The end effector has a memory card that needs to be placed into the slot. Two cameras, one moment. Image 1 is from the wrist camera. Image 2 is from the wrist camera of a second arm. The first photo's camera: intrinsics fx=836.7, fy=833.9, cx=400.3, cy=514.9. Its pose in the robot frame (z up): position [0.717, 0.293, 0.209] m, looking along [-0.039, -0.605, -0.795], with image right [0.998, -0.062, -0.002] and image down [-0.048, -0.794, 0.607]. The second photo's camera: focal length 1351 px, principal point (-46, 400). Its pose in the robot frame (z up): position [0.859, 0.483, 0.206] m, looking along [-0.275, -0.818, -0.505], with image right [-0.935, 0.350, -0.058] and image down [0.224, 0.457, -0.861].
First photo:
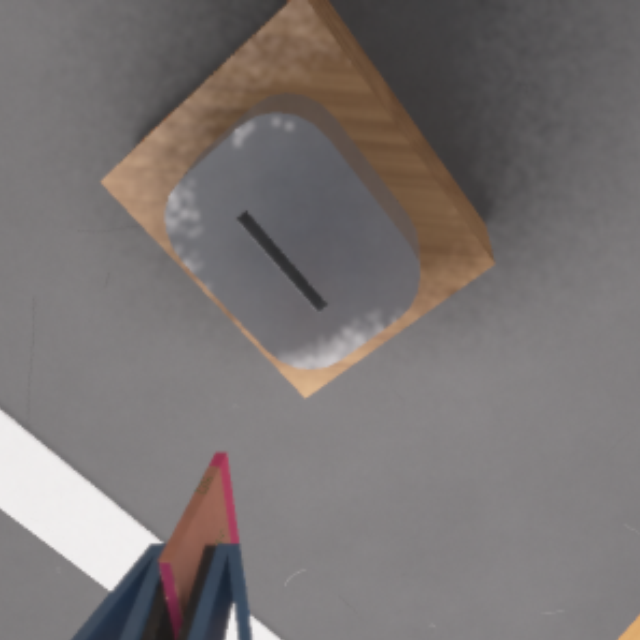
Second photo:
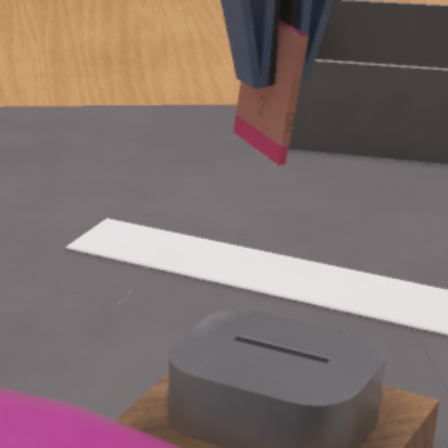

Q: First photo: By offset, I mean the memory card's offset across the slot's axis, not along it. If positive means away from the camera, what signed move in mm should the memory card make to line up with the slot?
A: -33 mm
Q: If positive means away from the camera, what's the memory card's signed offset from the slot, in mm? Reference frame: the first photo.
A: +33 mm
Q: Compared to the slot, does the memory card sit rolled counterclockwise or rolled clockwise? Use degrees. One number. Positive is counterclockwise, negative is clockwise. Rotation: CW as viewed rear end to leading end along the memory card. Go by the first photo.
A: -37
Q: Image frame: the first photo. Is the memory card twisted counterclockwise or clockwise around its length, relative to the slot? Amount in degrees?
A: clockwise, 37 degrees
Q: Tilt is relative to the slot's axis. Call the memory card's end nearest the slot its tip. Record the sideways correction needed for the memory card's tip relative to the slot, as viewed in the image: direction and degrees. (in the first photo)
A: Left, 6°
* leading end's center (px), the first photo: (229, 506)
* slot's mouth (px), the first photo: (283, 263)
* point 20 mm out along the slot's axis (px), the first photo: (271, 303)
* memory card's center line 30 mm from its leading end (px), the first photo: (180, 613)
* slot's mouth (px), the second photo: (280, 348)
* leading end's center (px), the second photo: (258, 148)
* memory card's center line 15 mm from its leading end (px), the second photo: (267, 90)
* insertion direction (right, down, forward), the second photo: [0.06, 0.86, 0.51]
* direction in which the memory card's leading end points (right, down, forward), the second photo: [-0.04, 0.86, 0.52]
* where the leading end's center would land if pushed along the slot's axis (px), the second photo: (250, 290)
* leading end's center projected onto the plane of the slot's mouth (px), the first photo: (258, 401)
